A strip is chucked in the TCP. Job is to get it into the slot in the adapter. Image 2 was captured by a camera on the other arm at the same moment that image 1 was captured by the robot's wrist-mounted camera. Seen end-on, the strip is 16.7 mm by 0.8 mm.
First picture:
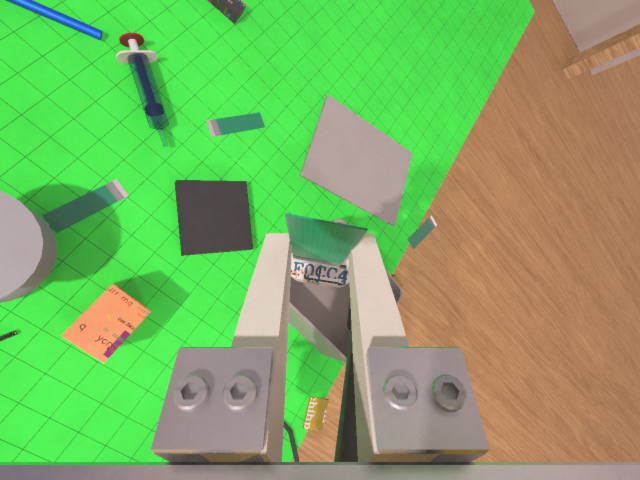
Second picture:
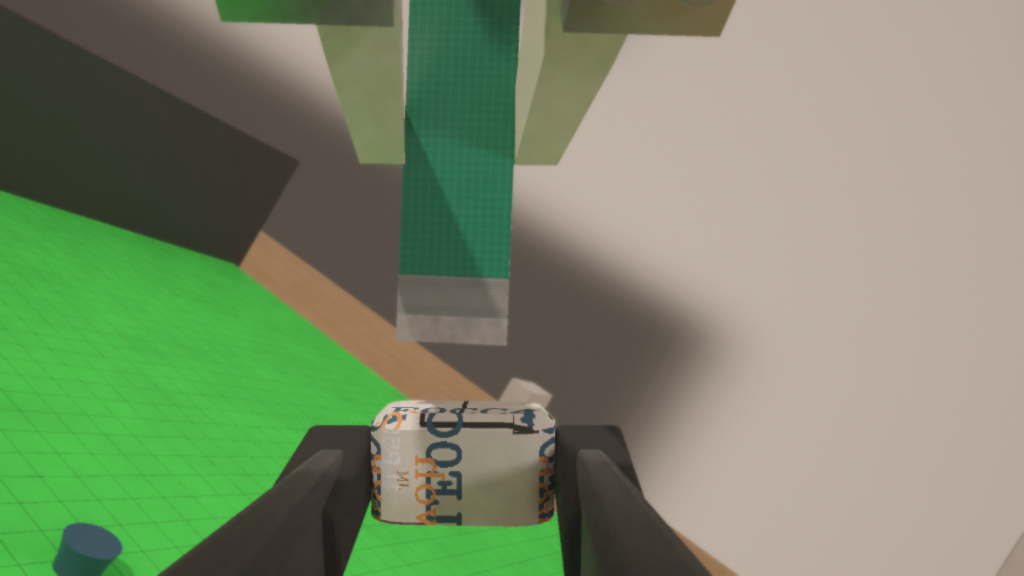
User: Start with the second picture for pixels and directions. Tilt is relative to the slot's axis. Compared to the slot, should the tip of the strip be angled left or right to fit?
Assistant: Right.
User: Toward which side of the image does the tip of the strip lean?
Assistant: Left
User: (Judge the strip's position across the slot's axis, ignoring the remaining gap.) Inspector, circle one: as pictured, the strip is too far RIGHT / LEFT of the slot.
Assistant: Left
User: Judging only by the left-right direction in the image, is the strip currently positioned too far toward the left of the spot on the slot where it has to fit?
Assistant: Yes
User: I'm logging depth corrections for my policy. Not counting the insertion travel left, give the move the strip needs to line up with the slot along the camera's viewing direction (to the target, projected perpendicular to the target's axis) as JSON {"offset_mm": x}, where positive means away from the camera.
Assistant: {"offset_mm": 1.3}
